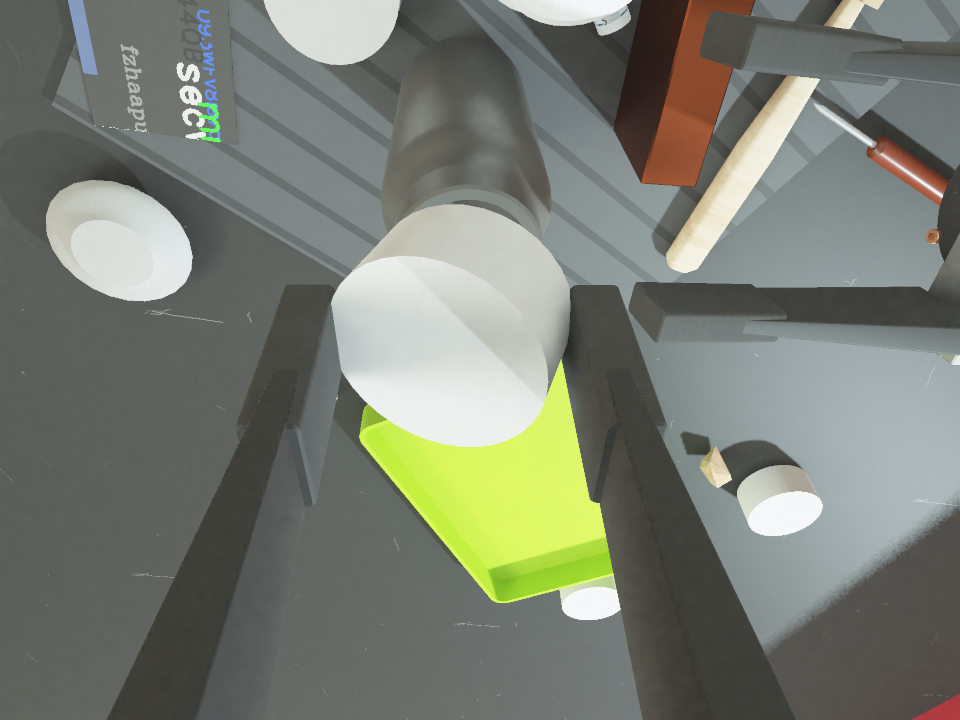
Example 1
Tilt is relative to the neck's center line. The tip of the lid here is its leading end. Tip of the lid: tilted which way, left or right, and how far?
21° to the right
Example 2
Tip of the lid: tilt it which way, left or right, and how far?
21° to the left
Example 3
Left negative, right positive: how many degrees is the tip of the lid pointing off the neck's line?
21°
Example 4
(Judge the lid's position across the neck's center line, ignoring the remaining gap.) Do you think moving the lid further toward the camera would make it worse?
Yes
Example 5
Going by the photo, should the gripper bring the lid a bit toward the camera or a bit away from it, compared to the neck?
A bit away from the camera, 8.0 mm.
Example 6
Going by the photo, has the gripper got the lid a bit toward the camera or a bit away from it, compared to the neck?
A bit toward the camera, 8.0 mm.
